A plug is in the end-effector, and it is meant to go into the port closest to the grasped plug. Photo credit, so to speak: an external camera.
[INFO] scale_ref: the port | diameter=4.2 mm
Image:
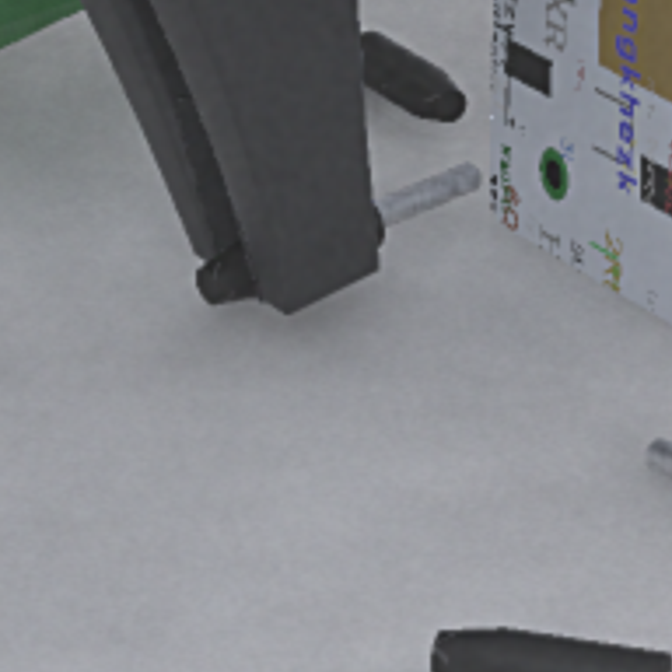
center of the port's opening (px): [554, 174]
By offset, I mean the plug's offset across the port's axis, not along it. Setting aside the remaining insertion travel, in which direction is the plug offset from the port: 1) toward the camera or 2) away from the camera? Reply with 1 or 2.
1
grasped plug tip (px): [474, 174]
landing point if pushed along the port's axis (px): [561, 158]
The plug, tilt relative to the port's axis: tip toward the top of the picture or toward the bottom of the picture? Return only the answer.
up
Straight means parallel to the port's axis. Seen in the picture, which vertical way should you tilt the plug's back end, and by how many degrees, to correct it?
Up, 10°
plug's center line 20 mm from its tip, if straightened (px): [342, 199]
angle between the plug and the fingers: 82°
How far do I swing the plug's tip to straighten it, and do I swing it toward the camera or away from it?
3°, toward the camera
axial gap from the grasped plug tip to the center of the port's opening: 13 mm
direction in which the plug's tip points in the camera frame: [0.79, -0.34, 0.51]
